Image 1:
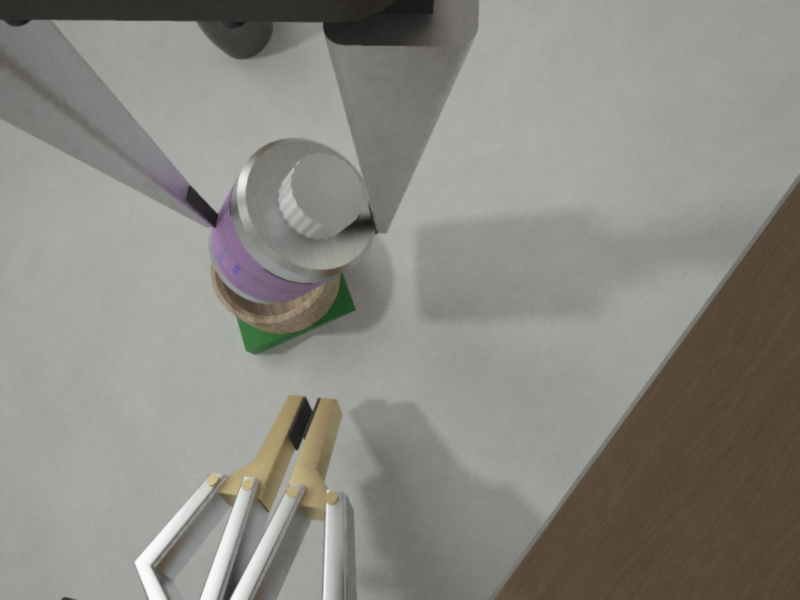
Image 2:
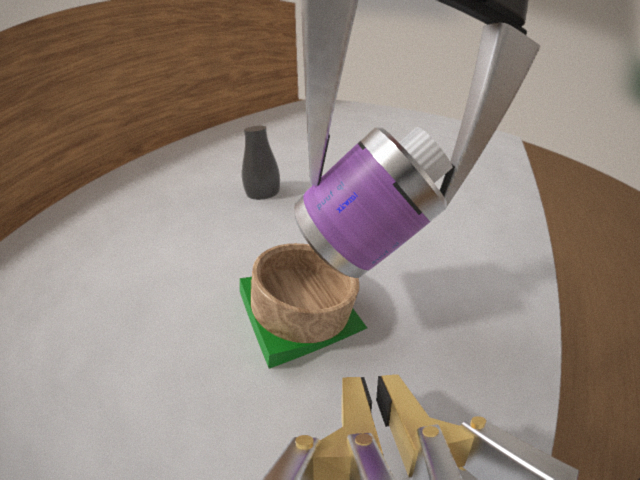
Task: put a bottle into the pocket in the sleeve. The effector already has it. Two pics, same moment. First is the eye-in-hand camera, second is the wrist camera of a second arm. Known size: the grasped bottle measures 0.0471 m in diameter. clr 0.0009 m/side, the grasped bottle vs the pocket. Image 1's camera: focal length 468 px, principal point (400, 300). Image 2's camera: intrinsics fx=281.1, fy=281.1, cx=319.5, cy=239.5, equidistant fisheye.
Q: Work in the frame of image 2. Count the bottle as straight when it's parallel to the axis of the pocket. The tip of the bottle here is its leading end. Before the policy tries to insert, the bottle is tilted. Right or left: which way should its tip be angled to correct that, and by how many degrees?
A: Right, 33 degrees

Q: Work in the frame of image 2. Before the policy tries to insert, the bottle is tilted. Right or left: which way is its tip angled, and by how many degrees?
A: Left, 33 degrees

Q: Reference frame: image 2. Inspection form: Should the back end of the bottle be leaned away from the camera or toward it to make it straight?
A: The back end should be leaned 5° toward the camera.

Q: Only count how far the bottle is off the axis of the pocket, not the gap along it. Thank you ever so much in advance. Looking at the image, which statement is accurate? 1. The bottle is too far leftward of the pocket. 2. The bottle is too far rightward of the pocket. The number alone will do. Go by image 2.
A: 2
